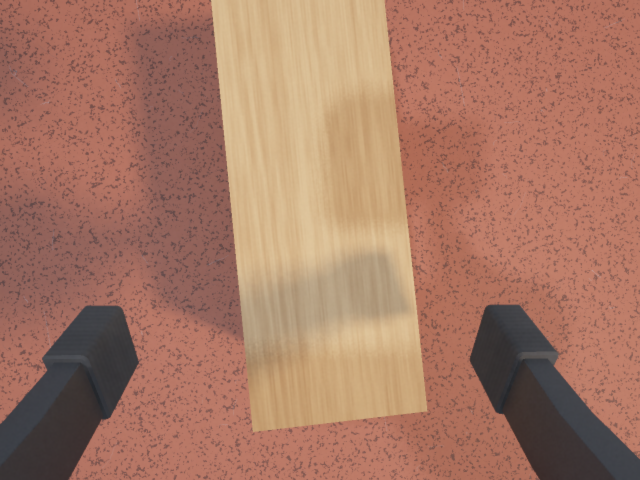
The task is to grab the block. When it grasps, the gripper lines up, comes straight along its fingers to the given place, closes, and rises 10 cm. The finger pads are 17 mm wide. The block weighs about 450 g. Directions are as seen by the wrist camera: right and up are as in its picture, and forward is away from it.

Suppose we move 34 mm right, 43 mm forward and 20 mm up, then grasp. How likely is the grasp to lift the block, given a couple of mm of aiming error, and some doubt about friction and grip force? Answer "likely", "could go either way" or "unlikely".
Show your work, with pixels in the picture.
Open fingertips: [283, 250] and [516, 251]
Their height above the table: 72 mm
Way in: a finger hits the block at [276, 306].
Answer: unlikely

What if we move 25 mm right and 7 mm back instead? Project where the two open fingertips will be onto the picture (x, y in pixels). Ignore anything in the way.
[220, 343] and [589, 341]

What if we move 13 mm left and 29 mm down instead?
[79, 447] and [425, 442]

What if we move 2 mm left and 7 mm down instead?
[126, 363] and [470, 360]

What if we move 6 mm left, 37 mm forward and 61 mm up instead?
[168, 138] and [415, 141]

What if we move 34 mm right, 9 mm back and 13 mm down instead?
[259, 401] and [634, 396]

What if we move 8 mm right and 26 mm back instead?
[104, 373] and [579, 368]

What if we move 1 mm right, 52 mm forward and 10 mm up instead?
[202, 276] and [423, 276]

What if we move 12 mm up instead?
[132, 289] and [476, 289]
